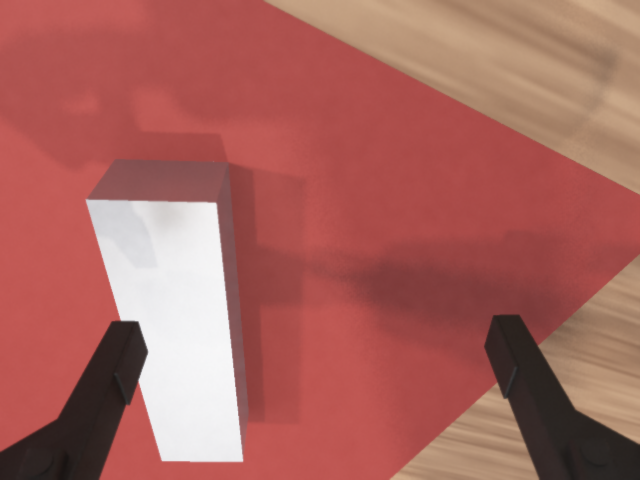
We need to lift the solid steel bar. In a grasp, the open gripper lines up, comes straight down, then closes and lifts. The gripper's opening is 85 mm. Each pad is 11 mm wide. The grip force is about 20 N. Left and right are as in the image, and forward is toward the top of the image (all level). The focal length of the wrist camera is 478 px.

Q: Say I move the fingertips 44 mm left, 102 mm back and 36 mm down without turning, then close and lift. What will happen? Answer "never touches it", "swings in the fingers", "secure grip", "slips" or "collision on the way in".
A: swings in the fingers

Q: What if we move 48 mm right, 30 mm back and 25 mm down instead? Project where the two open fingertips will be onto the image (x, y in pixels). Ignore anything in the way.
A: (332, 339) and (590, 335)

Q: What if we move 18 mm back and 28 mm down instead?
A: (181, 307) and (449, 303)

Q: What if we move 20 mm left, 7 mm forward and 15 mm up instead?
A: (19, 369) and (421, 362)

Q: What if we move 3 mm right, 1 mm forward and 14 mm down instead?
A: (168, 293) and (483, 288)

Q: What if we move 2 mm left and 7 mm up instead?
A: (129, 357) and (489, 351)

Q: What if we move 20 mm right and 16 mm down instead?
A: (234, 290) and (543, 285)
